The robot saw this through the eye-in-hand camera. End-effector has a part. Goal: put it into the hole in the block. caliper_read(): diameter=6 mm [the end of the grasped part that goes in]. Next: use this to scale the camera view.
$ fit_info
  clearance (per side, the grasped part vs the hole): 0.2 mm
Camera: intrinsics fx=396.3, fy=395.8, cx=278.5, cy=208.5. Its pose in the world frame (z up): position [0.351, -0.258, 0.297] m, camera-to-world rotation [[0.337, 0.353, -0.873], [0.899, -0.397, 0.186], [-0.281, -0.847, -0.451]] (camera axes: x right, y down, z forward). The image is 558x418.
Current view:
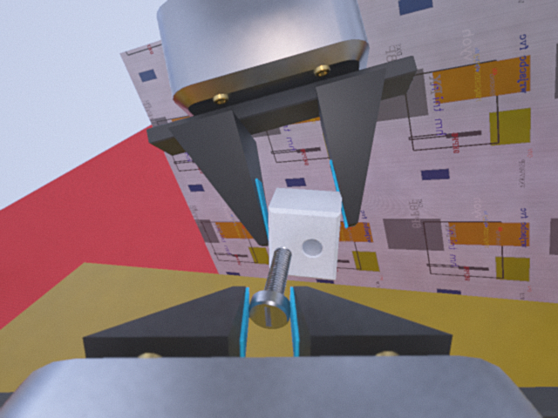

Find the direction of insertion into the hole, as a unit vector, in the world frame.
[-0.87, 0.49, -0.05]

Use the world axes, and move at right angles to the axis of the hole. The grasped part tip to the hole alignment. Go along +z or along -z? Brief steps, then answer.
Move right ≈ 8.7 mm, along [0.47, 0.77, -0.43]
Move to the far side ≈ -1.4 mm, along [-0.17, -0.40, -0.90]
z: 8.7 × -0.43 + -1.4 × -0.9 = -2.5 mm
Answer: -z

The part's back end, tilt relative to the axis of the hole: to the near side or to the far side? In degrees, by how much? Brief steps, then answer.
If it were straight, the part would be seen about 35° from end-on
It's seen about 43° from end-on
Its back end leans 43 - 35 = 8° to the far side, so its tip points to the near side
Answer: 8° to the far side

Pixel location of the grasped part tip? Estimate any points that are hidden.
(283, 253)

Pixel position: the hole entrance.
(312, 248)

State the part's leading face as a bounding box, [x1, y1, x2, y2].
[274, 246, 292, 260]

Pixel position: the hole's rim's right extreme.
(322, 250)

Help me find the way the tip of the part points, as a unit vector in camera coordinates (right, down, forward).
[0.17, -0.58, 0.80]

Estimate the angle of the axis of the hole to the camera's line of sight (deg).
33

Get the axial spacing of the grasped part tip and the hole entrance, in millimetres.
4.5

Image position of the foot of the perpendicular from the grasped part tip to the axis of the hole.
(310, 256)

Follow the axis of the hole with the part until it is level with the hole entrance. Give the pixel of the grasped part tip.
(285, 245)

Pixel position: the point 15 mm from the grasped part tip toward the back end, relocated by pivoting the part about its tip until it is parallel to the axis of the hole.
(274, 282)
